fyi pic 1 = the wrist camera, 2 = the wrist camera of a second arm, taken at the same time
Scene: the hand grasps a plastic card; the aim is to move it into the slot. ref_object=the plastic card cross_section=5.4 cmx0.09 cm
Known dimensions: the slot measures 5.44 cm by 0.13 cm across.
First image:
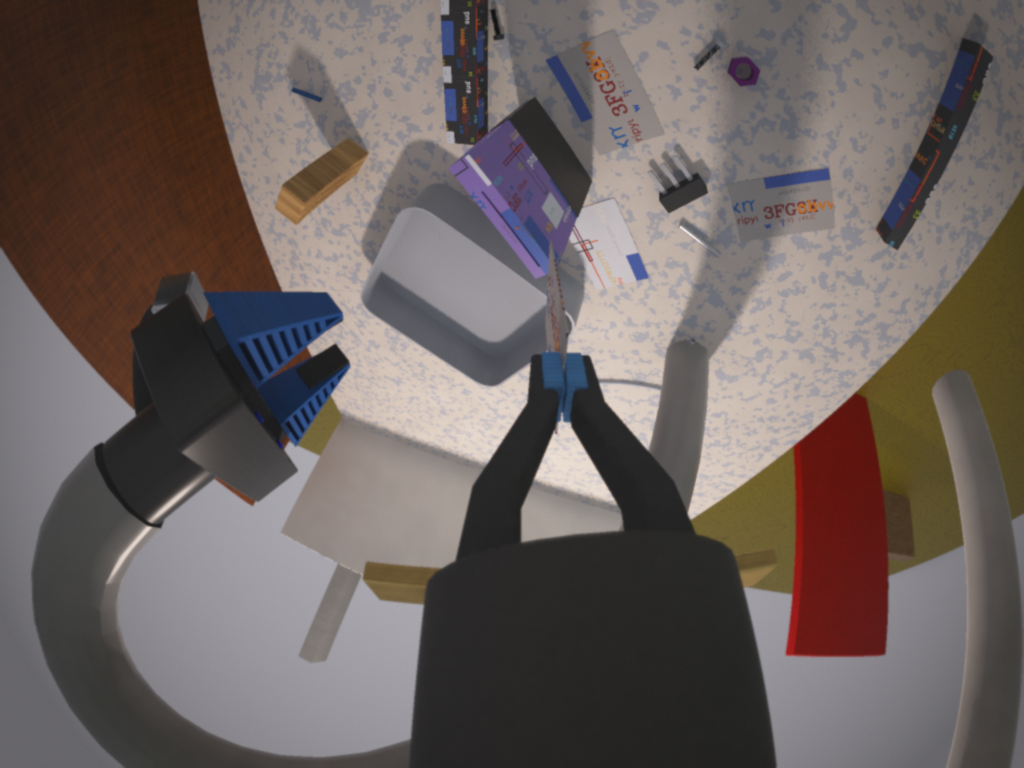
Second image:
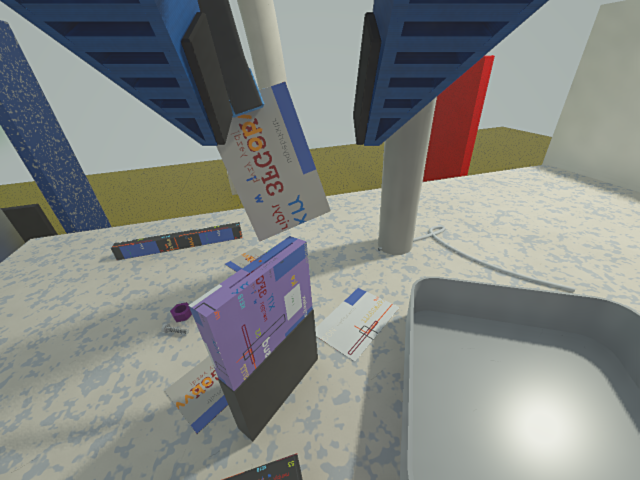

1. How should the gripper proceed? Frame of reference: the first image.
Tilt the plastic card's rear end 12° left and 17° farther from the camera, pivoting on its leading end. Turn it 35° counterclockwise, as seen from its rear end. Shift the plastic card 31 mm left and 18 mm closer to the camera. Then push it straight in.
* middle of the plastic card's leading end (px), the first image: [548, 284]
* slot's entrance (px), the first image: [512, 230]
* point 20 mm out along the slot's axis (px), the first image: [500, 250]
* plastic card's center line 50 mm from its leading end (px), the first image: [555, 336]
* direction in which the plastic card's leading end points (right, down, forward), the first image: [0.01, -0.67, 0.74]
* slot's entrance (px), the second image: [264, 263]
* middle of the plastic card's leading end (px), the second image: [295, 226]
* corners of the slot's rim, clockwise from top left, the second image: [230, 286], [290, 243], [292, 243], [231, 287]
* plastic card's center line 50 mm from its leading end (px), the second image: [267, 154]
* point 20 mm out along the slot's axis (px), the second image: [258, 235]
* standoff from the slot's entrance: 8 mm
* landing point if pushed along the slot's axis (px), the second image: [297, 236]
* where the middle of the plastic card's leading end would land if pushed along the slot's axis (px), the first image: [551, 276]
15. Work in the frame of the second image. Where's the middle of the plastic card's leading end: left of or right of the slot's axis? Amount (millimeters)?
right, 24 mm
